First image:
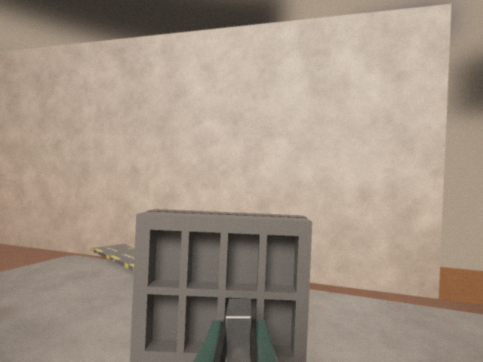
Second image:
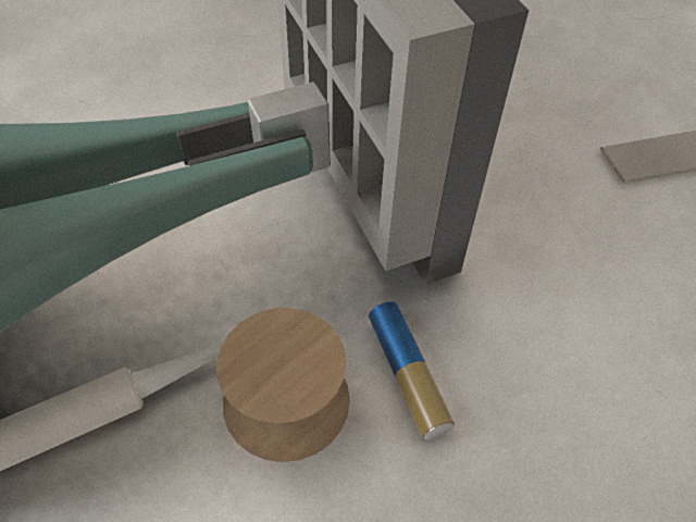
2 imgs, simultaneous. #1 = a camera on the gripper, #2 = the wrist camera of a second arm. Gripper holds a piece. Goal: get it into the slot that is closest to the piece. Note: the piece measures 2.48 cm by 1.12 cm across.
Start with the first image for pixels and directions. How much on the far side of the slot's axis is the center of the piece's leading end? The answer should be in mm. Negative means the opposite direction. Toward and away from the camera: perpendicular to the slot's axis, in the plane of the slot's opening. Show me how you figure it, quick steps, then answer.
The first image: leading end at [240, 322], slot at [239, 326]
The second image: leading end at [323, 125], slot at [342, 132]
Let g be the gap along the axis, d the offset away from the first image's camera, and s the offset to the right in the first image
s ≈ 0.0 mm
In the first image it looks -2.0 mm out along the axis: 0.44 g + 0.9 d = -2.0
In the second image it looks 5.0 mm out along the axis: 0.96 g + 0.21 d - 0.2 s = 5.0
Solving: g = 6.4 mm, d = -5.3 mm
Answer: -5.3

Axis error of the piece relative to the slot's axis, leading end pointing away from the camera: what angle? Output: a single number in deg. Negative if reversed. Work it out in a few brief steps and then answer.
If it were straight, the piece would be seen about 25° from end-on
It's seen about 25° from end-on
Its rear end leans 25 - 25 = 0°
Answer: 0

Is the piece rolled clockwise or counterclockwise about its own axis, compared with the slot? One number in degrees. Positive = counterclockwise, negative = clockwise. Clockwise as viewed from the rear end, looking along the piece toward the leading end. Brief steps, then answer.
Across its leading end, its midline runs from [230, 322] to [249, 322]
Matched to the slot, that would run from [230, 321] to [249, 322]
So it's rolled about 2° counterclockwise
Answer: 2

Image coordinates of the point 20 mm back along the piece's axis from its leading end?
[238, 343]

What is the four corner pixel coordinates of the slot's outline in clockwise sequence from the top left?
[225, 297], [257, 298], [254, 355], [222, 354]

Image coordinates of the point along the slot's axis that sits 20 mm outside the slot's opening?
[238, 347]

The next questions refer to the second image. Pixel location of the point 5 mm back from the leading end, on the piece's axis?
[308, 129]

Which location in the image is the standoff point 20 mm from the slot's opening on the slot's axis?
[282, 149]

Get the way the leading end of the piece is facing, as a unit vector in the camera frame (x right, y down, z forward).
[0.92, -0.31, 0.25]

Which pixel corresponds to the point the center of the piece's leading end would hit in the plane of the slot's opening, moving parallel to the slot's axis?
[342, 120]

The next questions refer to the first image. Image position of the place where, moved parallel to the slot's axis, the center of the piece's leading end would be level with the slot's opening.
[240, 316]

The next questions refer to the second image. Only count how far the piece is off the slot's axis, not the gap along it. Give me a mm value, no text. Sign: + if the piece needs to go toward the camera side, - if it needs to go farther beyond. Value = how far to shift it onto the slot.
-3.9

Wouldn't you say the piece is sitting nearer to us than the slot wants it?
Yes
